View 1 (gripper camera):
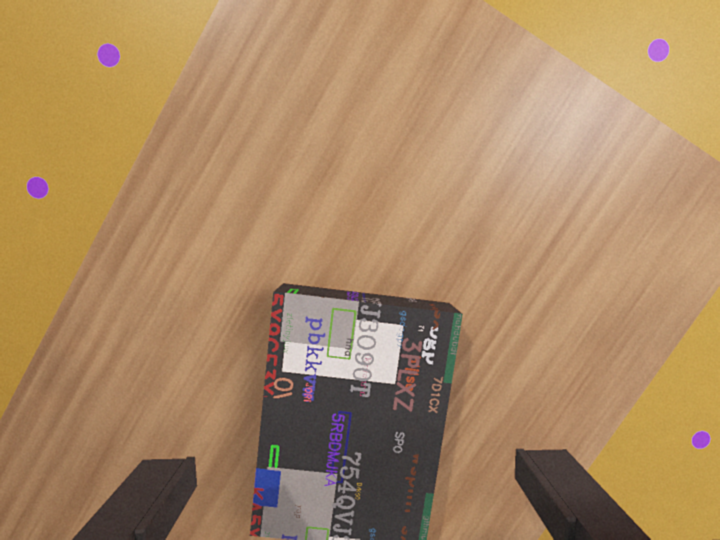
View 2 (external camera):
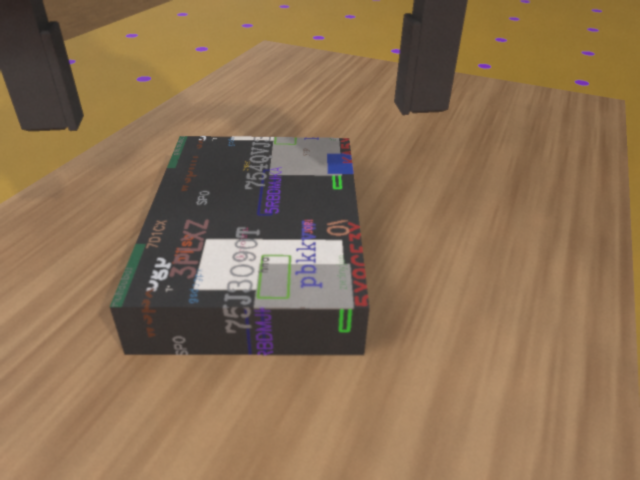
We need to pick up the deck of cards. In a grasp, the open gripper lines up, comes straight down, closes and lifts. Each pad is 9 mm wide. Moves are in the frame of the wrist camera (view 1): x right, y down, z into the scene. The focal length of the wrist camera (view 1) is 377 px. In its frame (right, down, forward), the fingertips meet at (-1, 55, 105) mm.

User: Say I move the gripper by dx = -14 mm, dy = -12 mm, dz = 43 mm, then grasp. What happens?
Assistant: A finger hits the deck of cards on the way in.

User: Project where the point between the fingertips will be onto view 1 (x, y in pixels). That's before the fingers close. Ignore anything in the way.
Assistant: (322, 379)

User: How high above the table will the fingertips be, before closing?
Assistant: 11 mm

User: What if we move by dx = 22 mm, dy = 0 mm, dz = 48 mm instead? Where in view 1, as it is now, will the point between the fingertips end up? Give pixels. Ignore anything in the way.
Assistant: (411, 404)

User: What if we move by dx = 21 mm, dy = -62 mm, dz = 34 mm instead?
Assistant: (413, 248)

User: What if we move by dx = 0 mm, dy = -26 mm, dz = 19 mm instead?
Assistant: (357, 356)

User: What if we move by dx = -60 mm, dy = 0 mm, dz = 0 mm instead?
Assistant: (140, 466)
